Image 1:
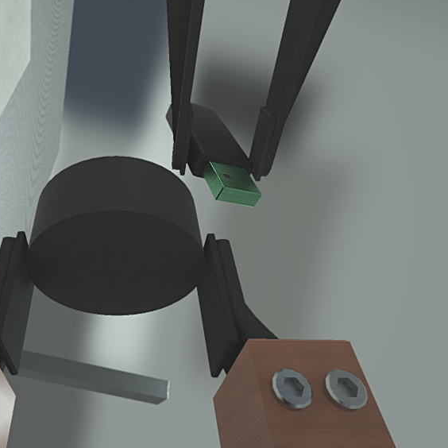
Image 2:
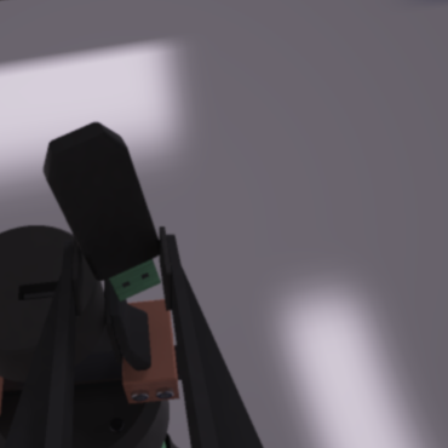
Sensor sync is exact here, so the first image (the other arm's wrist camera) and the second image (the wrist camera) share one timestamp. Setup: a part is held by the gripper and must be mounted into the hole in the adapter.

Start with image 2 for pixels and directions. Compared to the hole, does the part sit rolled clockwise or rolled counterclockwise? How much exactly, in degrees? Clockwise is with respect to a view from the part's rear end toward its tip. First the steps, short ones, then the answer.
Across its tip, its midline runs from [117, 296] to [158, 277]
Matched to the hole, that would run from [116, 290] to [160, 282]
So it's rolled about 18° counterclockwise
=> Counterclockwise, 18 degrees
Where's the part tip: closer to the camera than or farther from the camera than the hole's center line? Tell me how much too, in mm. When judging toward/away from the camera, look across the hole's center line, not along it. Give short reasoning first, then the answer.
Image 2: tip at [138, 286], hole at [40, 290]
Image 1: tip at [239, 197], hole at [136, 208]
Let g be the gap along the axis, d the offset away from image 2's camera, and s the offset to the right in image 2
s ≈ 25.0 mm
In image 2 it looks -9.8 mm out along the axis: 0.57 g + 0.81 d - 0.11 s = -9.8
In image 1 it looks 1.7 mm out along the axis: 0.71 g - 0.66 d - 0.23 s = 1.7
Solving: g = 1.5 mm, d = -9.7 mm
=> Closer, 9.7 mm
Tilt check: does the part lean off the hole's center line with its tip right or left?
Right
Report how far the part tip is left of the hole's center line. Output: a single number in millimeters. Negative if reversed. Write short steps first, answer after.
Tip at [138, 286], hole at [40, 290]
Gap along the axis ≈ 1.5 mm
Pushed straight in, it lands at [138, 289]
Its miss has a component of 93.1 px right
Scale that way ≈ 3.73 px/mm
Offset = 93.1 / 3.73 = 25.0 mm
=> -25.0
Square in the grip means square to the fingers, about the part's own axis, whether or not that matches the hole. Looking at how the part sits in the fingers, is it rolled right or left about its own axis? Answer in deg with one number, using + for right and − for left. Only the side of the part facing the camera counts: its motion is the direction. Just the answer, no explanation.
17
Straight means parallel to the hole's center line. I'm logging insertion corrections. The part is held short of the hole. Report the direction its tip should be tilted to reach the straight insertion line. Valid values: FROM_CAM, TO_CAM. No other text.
FROM_CAM
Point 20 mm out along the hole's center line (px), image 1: [134, 161]
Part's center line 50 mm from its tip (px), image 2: [78, 144]
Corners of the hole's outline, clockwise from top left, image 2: [19, 285], [63, 280], [63, 295], [17, 300]
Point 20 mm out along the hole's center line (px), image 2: [21, 247]
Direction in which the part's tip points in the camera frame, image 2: [0.25, 0.65, 0.72]
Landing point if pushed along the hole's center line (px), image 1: [240, 201]
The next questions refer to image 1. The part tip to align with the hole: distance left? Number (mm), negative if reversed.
26.5
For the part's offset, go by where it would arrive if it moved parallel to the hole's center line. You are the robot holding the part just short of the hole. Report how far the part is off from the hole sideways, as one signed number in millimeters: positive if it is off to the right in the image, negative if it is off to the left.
+26.5 mm
